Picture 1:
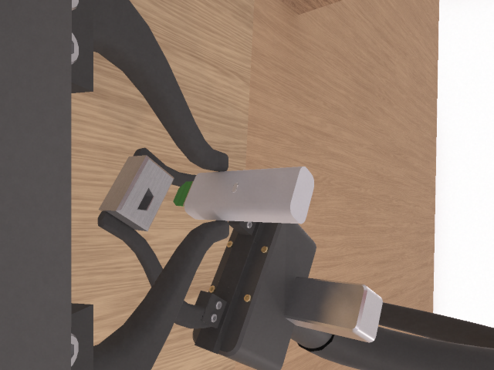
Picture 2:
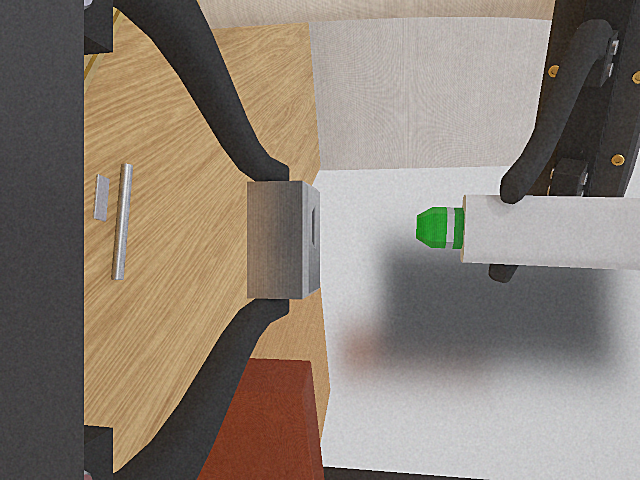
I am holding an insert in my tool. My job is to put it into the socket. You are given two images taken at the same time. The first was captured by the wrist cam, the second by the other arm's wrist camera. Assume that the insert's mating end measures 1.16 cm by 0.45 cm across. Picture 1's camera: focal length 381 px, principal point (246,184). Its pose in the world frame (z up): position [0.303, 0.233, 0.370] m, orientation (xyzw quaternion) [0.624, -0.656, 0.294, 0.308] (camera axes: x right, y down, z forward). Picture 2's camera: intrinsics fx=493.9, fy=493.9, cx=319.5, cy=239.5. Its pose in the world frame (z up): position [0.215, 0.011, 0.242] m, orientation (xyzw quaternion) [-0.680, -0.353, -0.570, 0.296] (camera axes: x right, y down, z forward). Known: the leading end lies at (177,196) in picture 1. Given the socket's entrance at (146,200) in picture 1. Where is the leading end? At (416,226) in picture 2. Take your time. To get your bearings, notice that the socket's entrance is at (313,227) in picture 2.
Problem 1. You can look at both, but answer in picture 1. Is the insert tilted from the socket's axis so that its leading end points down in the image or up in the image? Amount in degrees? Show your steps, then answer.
Leading end at (177,196)
50 mm back along its center line: (276,195)
If it were straight, that would be at (274,198)
The difference has a component of 4.0 px up in the image
At about 2.92 px/mm, that's 4.0 / 2.92 = 1.4 mm
Its back end leans asin(1.4 / 50) = 2° that way, so its leading end points down in the image
So: Down, 2°

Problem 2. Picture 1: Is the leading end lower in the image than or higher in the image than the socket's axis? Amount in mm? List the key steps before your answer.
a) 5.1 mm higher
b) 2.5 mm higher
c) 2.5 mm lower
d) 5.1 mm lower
Leading end at (177,196), socket at (146,200)
Gap along the axis ≈ 28.1 mm
Pushed straight in, it lands at (138,195)
Its miss has a component of 5.3 px up in the image
Scale that way ≈ 2.1 px/mm
Offset = 5.3 / 2.1 = 2.5 mm
So: b

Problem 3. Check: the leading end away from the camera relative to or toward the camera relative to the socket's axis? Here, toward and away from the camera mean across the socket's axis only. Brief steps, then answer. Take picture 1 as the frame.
Picture 1: leading end at (177,196), socket at (146,200)
Picture 2: leading end at (416,226), socket at (313,227)
Let g be the gap along the axis, d the offset away from picture 1's camera, and s the offset downward in picture 1
s ≈ -2.5 mm
In picture 1 it looks 12.5 mm out along the axis: 0.59 g + 0.81 d + 0.01 s = 12.5
In picture 2 it looks 28.6 mm out along the axis: 0.98 g - 0.17 d - 0.09 s = 28.6
Solving: g = 28.1 mm, d = -5.0 mm
So: Toward

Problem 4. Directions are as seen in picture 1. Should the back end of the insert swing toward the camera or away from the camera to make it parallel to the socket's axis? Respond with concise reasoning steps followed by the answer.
If it were straight, the insert would be seen about 40° from end-on
It's seen about 42° from end-on
Its back end leans 42 - 40 = 2° away from the camera, so its leading end points toward the camera
So: Toward

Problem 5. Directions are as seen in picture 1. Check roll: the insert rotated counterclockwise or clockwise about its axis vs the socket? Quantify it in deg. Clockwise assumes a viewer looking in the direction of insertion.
Counterclockwise, 1°
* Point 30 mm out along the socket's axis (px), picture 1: (189,202)
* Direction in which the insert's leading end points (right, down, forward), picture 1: [-0.79, 0.03, 0.61]
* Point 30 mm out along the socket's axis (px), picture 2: (423,226)
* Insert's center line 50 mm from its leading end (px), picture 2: (611,233)
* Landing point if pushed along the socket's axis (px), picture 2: (317,227)
